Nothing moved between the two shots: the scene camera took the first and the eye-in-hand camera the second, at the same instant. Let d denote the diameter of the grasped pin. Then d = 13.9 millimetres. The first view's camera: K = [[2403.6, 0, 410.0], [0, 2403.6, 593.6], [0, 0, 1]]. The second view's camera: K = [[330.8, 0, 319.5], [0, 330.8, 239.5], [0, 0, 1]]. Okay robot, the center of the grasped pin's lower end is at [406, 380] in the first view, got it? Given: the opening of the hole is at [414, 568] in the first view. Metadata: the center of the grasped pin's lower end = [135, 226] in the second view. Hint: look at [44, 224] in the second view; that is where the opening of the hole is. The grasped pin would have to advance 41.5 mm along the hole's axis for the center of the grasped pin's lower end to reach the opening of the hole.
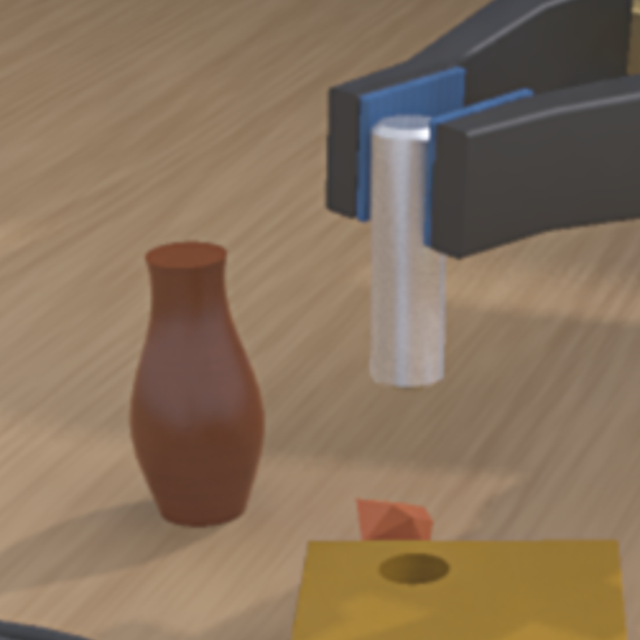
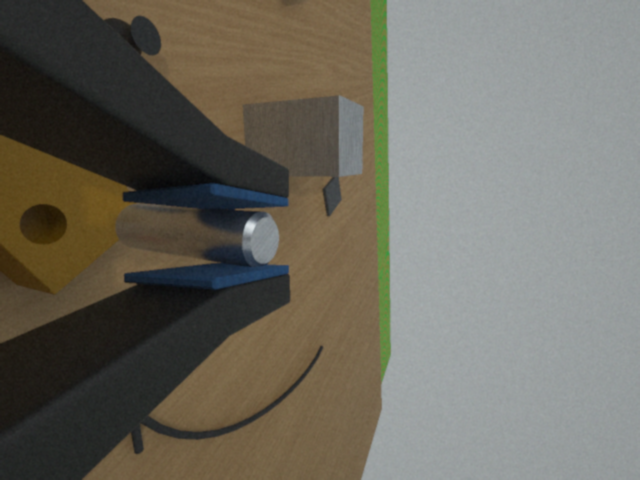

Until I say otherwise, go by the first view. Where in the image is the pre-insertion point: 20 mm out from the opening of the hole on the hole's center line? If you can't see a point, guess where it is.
[411, 476]
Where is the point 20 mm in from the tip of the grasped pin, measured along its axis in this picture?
[408, 278]
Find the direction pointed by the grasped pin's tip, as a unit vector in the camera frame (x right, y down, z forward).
[-0.01, 0.91, 0.41]
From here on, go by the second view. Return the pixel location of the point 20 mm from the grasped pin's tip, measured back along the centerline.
[180, 231]
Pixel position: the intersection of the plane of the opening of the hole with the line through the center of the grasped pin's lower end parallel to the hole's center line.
[55, 218]
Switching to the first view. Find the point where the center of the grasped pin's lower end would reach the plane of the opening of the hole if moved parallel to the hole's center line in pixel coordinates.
[411, 577]
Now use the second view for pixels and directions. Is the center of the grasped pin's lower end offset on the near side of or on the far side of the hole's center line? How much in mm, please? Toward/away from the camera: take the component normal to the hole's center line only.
far side, 3.0 mm
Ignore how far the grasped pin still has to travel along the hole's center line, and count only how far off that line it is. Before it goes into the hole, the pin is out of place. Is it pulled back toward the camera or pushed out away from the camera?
Pushed out
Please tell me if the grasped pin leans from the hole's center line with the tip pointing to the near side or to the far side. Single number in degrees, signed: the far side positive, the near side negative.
+3
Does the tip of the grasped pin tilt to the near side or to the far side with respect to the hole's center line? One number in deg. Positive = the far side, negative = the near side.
+3
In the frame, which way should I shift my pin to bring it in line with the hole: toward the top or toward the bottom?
bottom
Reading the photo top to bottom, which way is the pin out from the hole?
Toward the top
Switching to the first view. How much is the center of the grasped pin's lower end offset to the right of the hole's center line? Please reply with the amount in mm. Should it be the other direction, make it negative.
-0.5
